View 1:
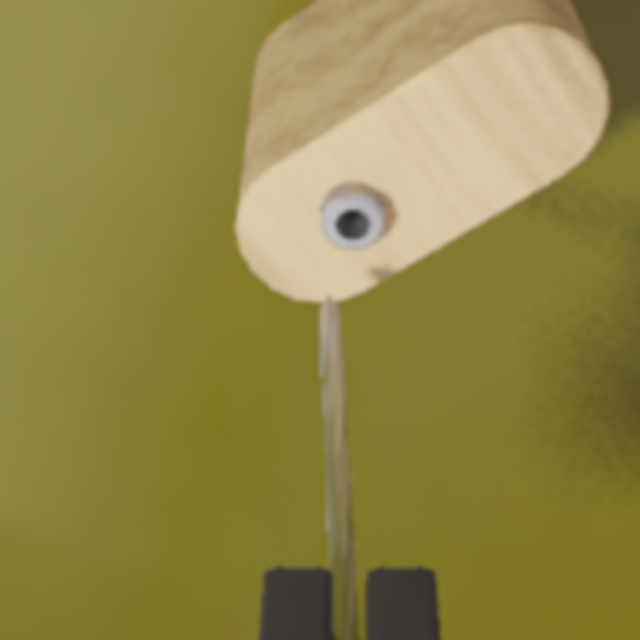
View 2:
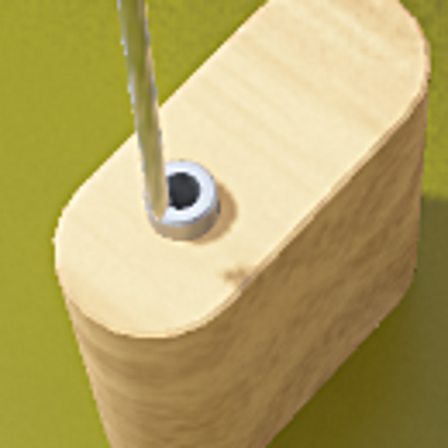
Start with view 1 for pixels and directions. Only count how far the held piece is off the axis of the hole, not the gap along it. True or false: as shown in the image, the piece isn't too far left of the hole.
False
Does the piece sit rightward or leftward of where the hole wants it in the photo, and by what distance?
Leftward, 2.7 mm
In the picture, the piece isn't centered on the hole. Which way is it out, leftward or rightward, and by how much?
Leftward, 2.7 mm
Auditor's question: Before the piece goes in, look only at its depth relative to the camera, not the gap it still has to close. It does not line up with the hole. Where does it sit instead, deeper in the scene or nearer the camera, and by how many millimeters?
Deeper in the scene, 5.2 mm
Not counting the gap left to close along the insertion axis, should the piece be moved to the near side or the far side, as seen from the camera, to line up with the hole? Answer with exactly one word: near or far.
near
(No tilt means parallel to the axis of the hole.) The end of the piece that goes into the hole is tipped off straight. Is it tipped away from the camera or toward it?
away
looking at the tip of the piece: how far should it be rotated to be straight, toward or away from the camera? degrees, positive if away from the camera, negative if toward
-2.0°
